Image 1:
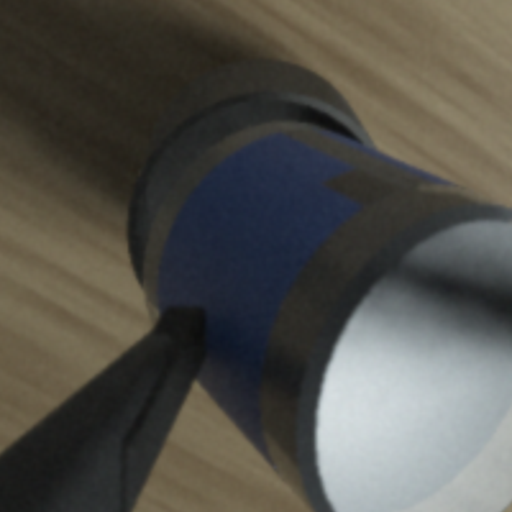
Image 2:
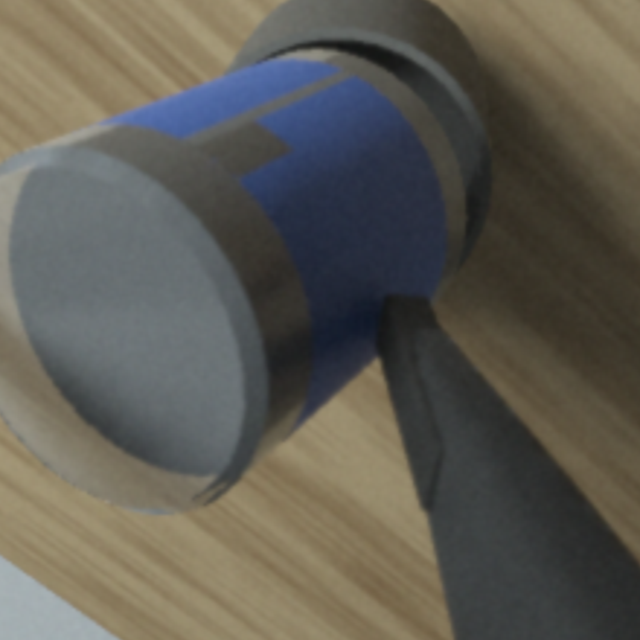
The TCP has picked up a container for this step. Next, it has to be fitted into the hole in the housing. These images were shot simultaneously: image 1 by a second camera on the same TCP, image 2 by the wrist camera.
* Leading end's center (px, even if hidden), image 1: (267, 245)
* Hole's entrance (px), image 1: (265, 221)
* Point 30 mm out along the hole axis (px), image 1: (272, 276)
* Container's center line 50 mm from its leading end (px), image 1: (404, 342)
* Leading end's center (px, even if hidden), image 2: (330, 202)
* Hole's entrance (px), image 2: (334, 188)
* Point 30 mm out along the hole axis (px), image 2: (316, 255)
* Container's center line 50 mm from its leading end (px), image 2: (159, 306)
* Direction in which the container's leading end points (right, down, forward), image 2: [0.54, -0.44, 0.72]
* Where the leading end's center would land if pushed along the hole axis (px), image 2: (336, 180)
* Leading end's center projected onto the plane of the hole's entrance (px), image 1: (264, 228)

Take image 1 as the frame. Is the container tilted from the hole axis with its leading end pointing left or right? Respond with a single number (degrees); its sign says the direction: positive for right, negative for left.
-22

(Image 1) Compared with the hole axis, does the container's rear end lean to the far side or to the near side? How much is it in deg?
Far side, 3°

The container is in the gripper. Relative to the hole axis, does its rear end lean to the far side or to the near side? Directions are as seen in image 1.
Far side
